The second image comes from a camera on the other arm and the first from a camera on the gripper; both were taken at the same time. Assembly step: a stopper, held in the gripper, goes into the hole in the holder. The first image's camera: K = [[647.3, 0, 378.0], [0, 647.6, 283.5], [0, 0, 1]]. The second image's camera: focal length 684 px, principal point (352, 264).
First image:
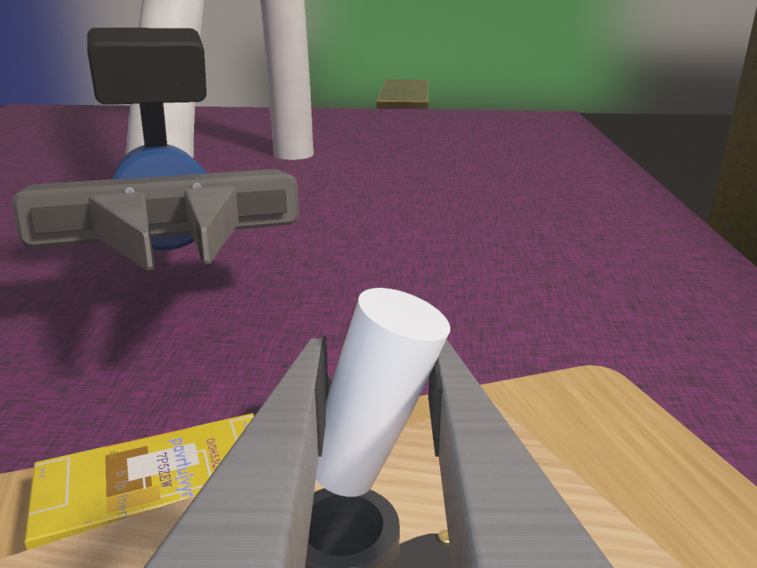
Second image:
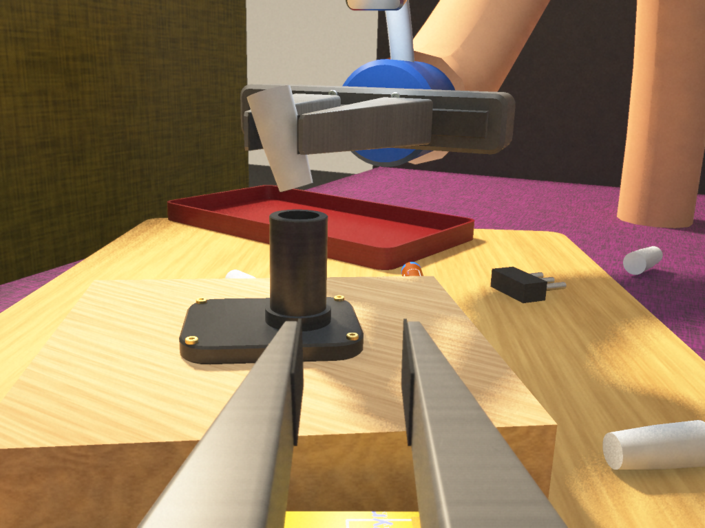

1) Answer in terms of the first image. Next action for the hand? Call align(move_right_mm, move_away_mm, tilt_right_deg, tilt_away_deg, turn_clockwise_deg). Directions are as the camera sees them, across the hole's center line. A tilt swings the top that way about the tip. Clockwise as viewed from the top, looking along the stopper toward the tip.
align(-0.2, -2.3, -18, 2, 0)
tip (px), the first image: (342, 471)
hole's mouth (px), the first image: (342, 523)
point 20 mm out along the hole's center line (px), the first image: (340, 445)
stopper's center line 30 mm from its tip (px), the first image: (390, 348)
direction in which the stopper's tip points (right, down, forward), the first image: [-0.32, 0.86, 0.40]
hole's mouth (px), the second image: (298, 215)
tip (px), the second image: (296, 187)
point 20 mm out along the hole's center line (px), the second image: (299, 164)
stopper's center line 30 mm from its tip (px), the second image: (274, 111)
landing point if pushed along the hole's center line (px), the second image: (296, 216)
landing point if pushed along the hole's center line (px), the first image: (343, 514)
